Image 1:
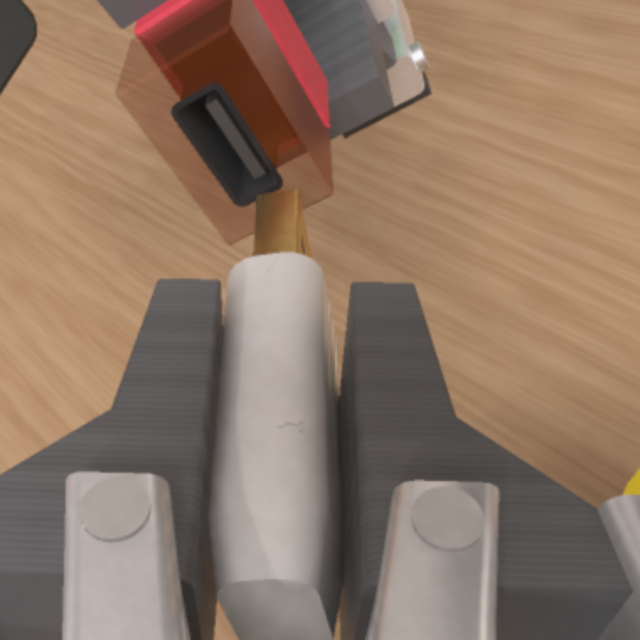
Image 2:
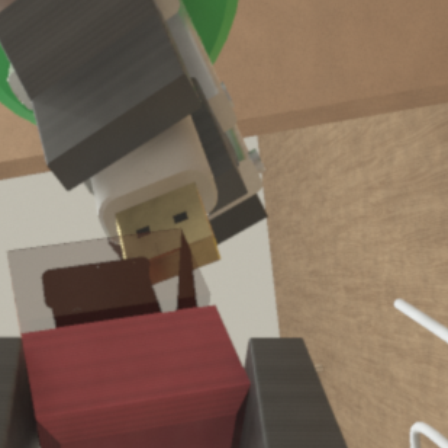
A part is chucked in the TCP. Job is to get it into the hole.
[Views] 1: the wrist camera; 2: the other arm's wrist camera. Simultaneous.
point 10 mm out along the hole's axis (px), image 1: [223, 203]
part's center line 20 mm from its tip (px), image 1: [283, 374]
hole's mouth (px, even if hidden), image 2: [96, 283]
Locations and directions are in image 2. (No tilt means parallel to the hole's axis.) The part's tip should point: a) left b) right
b
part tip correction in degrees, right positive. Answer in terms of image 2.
4
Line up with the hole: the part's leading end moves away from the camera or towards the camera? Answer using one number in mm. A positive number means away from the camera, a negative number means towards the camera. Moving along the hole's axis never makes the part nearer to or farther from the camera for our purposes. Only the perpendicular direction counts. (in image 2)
-3.8
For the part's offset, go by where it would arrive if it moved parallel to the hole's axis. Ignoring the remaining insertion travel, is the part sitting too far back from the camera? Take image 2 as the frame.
Yes.
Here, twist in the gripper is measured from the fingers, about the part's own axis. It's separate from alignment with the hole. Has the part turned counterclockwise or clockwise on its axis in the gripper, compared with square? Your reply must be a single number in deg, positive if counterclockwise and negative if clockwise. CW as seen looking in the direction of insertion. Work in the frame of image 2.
11
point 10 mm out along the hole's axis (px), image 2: [83, 237]
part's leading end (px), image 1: [286, 235]
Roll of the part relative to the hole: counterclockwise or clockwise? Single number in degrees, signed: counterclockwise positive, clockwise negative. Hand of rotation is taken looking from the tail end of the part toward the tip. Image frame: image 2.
-20
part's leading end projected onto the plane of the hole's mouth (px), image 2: [179, 276]
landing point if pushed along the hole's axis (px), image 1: [286, 221]
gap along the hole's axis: 2.5 mm
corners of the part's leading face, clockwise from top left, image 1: [255, 193], [298, 187], [315, 273], [276, 277]
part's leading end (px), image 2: [174, 264]
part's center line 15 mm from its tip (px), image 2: [155, 196]
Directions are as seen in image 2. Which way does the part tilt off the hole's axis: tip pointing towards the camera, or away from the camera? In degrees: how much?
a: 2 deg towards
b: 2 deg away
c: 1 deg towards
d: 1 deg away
b
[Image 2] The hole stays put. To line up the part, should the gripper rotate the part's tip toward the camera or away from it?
Rotate the tip 2° toward the camera.
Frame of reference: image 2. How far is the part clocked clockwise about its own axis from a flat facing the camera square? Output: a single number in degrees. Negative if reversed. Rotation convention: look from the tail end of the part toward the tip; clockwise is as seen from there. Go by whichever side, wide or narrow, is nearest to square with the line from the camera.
4
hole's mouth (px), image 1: [228, 148]
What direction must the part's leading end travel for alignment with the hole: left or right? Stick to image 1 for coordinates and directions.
left
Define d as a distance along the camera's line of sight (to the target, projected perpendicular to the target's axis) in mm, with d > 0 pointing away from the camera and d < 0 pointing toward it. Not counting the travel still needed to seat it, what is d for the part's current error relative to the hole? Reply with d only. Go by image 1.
8.6
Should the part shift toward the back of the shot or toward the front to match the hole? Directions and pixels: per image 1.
Toward the front
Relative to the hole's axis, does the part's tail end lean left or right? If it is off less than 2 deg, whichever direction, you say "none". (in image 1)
none
